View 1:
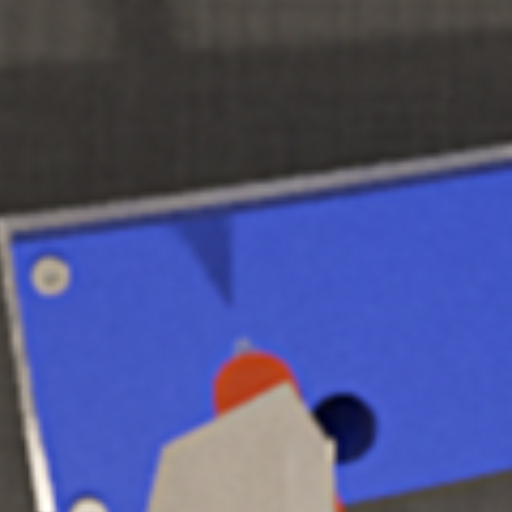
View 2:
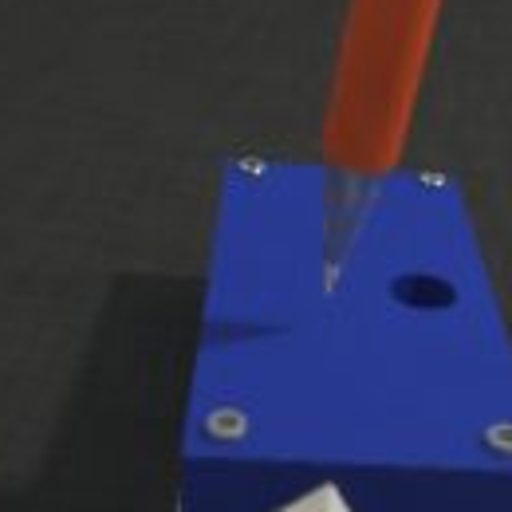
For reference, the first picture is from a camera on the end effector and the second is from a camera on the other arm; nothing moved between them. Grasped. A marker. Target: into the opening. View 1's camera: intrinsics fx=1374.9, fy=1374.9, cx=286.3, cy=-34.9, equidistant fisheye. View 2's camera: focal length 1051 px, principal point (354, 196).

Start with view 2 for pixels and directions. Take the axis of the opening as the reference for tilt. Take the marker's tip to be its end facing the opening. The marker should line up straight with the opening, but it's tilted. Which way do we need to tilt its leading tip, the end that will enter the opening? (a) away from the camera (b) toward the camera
b
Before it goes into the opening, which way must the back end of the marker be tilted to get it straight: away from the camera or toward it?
The back end must be tilted 6° away from the camera.
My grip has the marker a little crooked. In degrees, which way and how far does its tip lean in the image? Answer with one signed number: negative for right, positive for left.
7°
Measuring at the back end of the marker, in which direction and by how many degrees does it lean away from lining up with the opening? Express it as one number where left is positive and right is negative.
-7°
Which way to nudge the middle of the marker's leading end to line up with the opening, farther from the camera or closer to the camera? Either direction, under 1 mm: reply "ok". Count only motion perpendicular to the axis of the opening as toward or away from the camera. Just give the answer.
farther
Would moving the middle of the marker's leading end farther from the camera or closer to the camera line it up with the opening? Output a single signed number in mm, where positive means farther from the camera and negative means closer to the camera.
17
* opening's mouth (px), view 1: (341, 429)
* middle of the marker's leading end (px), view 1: (242, 342)
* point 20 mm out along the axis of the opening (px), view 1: (373, 455)
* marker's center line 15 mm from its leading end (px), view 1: (249, 369)
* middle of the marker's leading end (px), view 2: (325, 292)
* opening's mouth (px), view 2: (423, 291)
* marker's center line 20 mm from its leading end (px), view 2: (351, 186)
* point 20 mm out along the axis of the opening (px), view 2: (437, 188)
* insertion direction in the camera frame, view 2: [-0.10, 0.90, 0.41]
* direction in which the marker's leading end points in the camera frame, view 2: [-0.20, 0.84, 0.51]
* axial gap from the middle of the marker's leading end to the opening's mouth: 7 mm
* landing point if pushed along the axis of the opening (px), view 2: (321, 330)
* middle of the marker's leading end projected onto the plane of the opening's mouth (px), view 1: (235, 336)
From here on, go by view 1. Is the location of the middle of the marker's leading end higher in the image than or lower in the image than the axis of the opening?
higher
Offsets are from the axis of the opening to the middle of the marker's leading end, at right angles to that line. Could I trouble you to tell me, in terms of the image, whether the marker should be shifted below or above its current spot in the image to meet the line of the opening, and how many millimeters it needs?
Below, 16 mm
